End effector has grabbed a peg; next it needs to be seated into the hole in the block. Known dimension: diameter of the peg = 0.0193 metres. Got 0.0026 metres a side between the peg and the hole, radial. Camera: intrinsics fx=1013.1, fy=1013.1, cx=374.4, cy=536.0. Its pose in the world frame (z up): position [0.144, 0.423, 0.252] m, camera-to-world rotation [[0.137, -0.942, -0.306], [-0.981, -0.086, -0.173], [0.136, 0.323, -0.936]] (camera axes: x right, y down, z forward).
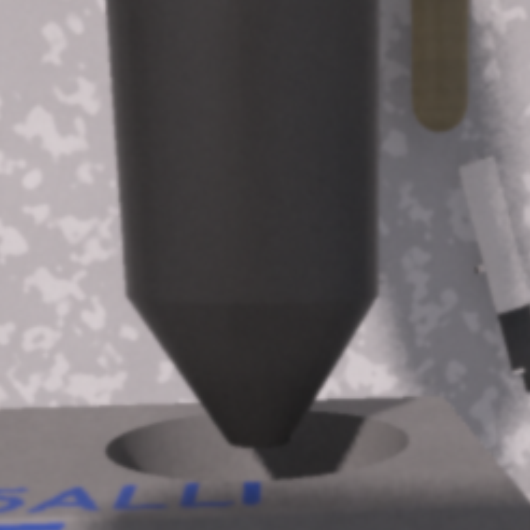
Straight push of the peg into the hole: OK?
Yes. It's lined up and straight, so slide it straight in.
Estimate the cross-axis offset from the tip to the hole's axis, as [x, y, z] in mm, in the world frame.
[0.0, -0.1, -1.6]
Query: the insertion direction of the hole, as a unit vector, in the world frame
[-0.99, -0.15, 0.00]
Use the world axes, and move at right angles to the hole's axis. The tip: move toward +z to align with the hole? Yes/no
no
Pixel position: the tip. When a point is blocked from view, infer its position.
[259, 441]
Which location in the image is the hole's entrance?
[259, 440]
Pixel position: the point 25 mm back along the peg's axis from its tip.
[248, 104]
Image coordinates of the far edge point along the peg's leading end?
[258, 435]
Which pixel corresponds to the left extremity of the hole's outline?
[106, 446]
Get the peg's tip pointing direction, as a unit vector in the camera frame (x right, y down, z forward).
[0.00, 0.95, 0.30]
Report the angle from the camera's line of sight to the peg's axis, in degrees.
78°
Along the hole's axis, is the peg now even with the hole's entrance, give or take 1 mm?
yes
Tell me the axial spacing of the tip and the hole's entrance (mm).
0.3 mm
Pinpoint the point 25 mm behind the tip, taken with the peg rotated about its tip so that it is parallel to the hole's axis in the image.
[242, 104]
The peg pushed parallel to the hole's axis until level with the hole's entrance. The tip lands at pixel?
[259, 445]
